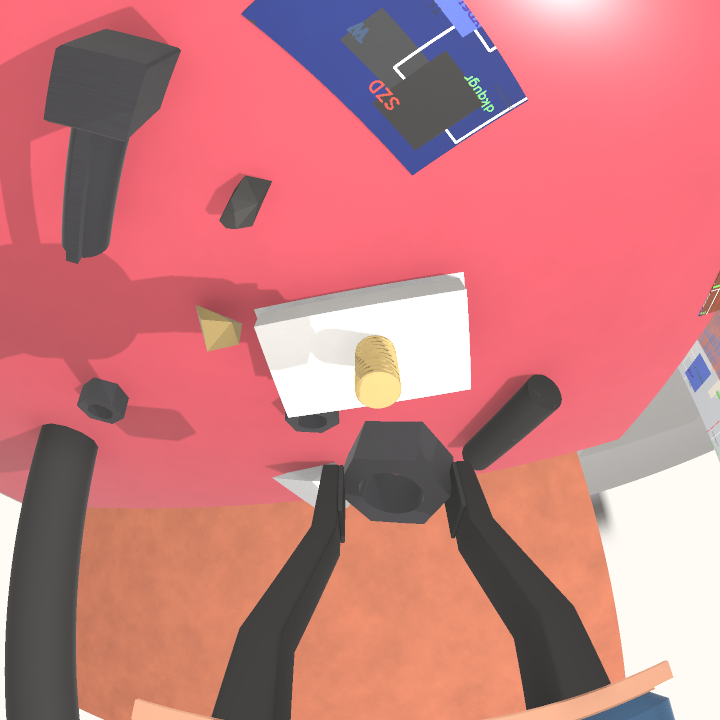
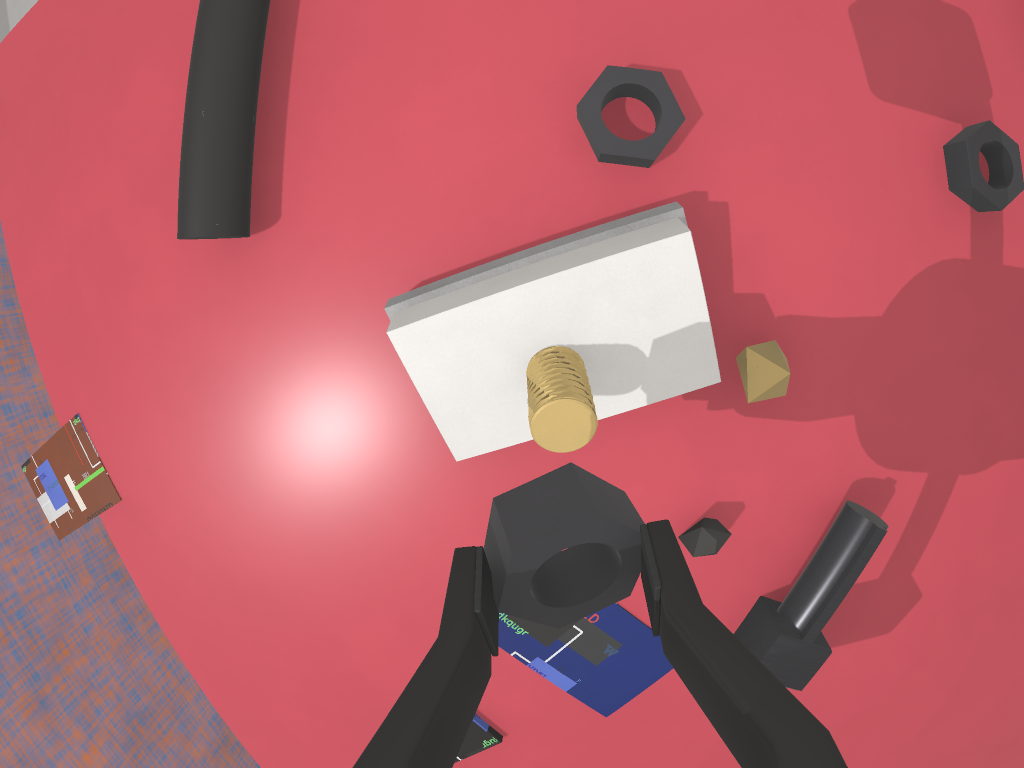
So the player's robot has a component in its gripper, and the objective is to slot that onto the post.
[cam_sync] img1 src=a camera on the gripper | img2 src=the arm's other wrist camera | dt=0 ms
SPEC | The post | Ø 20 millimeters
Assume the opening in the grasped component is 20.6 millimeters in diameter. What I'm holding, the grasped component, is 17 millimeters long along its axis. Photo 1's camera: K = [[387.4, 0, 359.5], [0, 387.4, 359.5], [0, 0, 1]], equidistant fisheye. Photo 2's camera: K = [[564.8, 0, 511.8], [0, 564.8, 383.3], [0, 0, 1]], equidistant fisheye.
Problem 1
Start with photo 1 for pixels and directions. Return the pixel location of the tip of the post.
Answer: [378, 391]

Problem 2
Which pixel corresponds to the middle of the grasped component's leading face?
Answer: [399, 455]

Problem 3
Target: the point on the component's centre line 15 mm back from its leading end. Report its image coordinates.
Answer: [392, 489]

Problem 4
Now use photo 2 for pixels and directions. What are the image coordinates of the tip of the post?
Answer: [564, 427]

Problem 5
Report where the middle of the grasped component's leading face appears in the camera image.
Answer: [553, 524]

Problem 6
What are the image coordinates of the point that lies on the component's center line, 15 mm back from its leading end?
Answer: [573, 570]

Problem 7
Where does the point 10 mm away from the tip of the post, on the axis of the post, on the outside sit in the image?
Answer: [567, 450]

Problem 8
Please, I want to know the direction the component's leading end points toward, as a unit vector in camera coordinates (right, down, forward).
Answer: [-0.24, -0.48, 0.84]

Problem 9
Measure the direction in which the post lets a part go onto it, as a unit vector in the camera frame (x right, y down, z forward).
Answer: [-0.01, -0.54, 0.84]

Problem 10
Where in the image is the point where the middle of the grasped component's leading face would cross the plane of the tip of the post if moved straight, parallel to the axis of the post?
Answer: [544, 430]

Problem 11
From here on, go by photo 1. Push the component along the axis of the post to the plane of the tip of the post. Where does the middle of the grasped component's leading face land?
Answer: [391, 391]

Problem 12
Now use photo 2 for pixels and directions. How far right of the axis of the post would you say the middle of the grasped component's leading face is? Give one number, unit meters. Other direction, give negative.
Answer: -0.006

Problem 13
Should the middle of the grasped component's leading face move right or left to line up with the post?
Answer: right

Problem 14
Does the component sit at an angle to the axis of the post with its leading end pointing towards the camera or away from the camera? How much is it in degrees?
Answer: away, 1 degree

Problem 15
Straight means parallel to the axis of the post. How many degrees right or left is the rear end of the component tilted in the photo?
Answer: 14° right.

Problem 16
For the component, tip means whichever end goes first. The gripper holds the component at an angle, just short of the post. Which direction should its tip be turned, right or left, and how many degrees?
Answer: Right, 14 degrees
